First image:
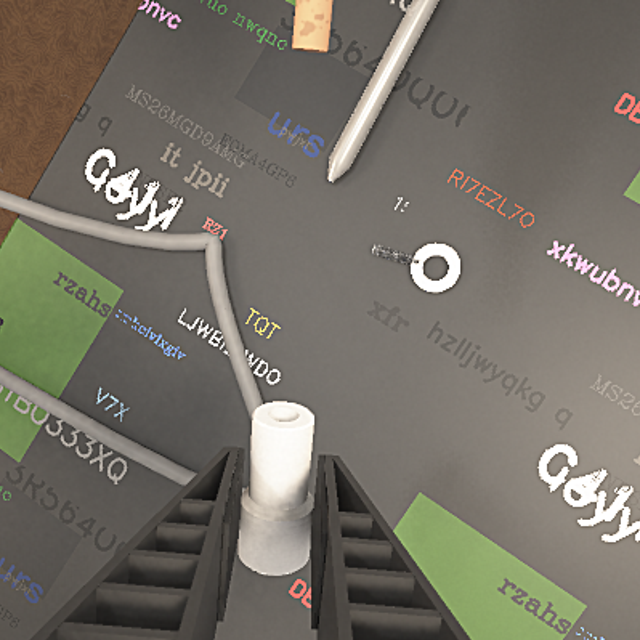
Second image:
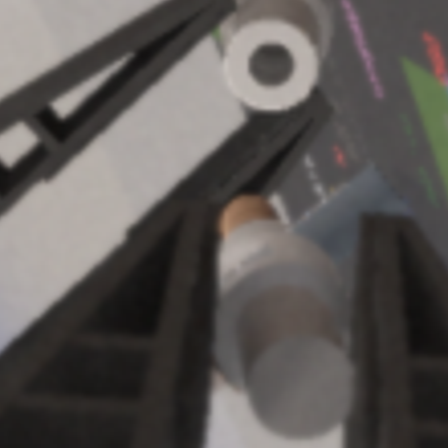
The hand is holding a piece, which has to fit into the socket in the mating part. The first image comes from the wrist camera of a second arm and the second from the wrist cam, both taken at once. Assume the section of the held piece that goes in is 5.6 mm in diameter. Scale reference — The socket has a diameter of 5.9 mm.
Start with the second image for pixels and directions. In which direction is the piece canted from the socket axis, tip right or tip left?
Left
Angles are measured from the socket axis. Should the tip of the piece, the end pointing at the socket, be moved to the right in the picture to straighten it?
Yes
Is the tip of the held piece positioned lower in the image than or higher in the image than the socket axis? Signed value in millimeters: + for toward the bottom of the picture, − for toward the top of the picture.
0
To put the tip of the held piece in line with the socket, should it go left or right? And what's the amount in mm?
0 mm
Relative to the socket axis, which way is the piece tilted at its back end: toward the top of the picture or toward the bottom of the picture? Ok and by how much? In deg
4.3 deg up
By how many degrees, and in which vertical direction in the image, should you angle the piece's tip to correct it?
4.3° up
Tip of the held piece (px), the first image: (309,50)
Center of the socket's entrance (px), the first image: (283,414)
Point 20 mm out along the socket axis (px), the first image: (290,315)
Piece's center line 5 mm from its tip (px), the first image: (313,15)
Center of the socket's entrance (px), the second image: (271,65)
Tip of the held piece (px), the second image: (251,222)
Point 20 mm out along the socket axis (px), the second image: (266,105)
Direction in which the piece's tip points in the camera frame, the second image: [-0.10, -0.17, 0.98]
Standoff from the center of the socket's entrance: 63 mm
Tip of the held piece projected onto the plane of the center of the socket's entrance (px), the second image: (271,65)
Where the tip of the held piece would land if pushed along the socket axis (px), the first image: (283,414)
